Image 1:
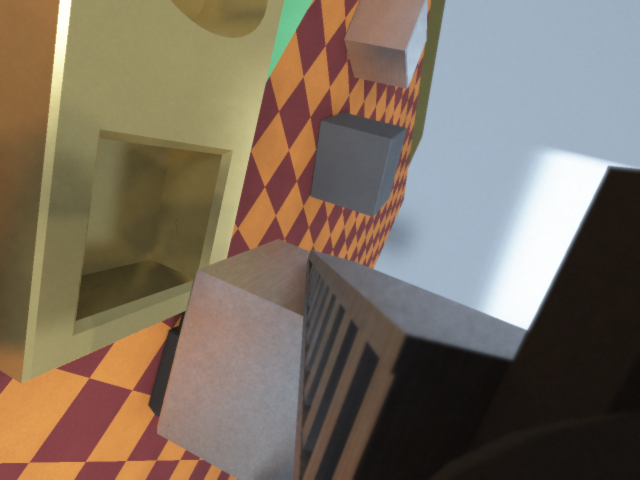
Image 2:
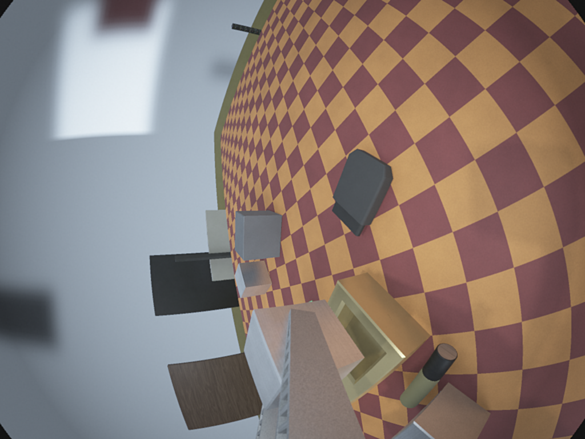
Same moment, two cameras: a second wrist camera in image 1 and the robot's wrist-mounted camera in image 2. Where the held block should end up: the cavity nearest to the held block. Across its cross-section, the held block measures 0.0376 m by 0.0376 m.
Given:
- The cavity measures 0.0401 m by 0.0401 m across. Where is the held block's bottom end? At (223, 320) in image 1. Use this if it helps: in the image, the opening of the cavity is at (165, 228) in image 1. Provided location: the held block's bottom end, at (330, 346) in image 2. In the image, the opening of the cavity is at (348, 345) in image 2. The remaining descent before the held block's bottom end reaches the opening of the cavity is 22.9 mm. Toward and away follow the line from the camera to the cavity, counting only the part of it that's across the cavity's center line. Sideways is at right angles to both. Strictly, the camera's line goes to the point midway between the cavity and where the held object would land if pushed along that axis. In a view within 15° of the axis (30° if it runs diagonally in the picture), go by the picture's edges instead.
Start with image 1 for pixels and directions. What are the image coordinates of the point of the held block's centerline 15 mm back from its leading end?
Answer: (278, 346)
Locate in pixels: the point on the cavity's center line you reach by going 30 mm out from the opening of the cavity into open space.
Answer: (266, 268)
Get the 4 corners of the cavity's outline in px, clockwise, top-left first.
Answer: (107, 141), (227, 156), (201, 281), (82, 324)
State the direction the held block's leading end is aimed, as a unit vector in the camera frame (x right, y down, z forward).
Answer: [-0.91, -0.35, 0.21]
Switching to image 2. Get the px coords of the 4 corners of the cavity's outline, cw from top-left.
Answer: (342, 304), (382, 352), (353, 381), (323, 339)
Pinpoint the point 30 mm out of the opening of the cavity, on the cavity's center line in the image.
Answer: (309, 362)
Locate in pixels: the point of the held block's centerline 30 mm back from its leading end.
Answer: (277, 360)
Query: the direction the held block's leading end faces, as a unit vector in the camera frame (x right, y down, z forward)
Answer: [0.89, 0.04, 0.45]
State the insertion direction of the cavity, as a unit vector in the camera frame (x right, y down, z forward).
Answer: [0.87, -0.03, 0.48]
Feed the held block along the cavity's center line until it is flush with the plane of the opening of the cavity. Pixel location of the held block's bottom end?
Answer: (360, 333)
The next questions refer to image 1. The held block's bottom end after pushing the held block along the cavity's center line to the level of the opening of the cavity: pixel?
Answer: (151, 286)
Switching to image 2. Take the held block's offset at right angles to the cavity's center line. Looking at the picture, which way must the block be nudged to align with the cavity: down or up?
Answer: Down
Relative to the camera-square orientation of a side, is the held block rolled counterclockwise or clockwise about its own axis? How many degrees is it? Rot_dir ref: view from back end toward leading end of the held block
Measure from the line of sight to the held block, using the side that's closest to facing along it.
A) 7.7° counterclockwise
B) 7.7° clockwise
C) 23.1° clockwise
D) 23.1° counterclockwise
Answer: D
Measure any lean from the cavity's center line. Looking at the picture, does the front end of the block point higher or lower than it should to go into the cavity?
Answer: lower
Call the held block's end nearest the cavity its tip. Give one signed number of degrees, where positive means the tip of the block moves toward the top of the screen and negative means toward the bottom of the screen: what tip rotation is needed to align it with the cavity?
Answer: 4.5
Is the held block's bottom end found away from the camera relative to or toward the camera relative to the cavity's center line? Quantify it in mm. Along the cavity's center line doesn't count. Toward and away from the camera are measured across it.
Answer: toward, 16 mm
